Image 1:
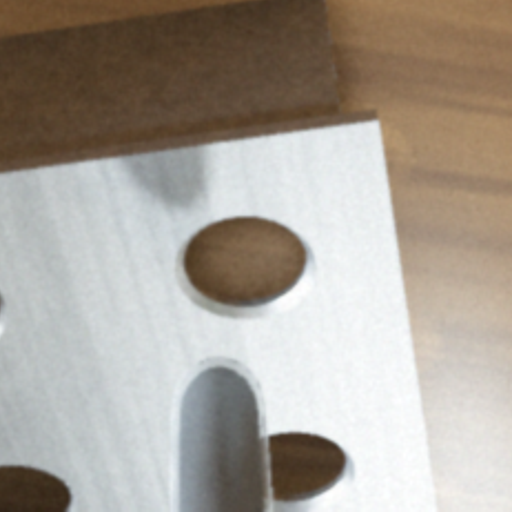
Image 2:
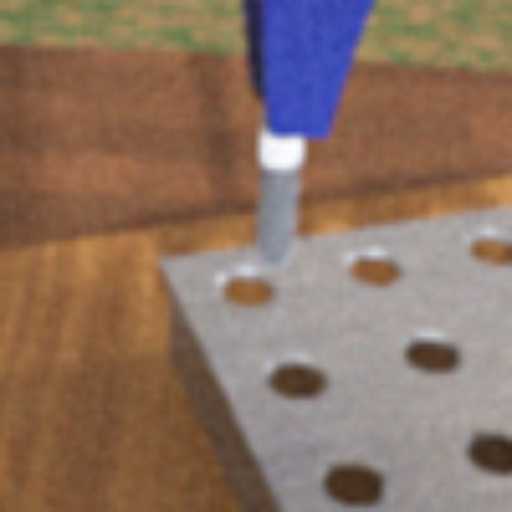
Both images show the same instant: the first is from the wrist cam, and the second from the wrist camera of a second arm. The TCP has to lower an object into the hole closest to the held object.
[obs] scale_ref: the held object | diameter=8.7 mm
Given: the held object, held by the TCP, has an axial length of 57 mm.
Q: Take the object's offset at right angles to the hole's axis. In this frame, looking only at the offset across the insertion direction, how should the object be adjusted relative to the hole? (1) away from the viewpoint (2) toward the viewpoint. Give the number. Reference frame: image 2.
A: 1

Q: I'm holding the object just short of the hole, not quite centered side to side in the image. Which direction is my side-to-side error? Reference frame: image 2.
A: Rightward.

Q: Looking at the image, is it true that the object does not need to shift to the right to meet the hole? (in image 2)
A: Yes

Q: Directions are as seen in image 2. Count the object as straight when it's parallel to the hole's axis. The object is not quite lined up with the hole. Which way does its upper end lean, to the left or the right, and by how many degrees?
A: To the left, 2°

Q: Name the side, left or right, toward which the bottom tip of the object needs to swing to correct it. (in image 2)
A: left

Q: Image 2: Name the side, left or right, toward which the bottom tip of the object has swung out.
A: right
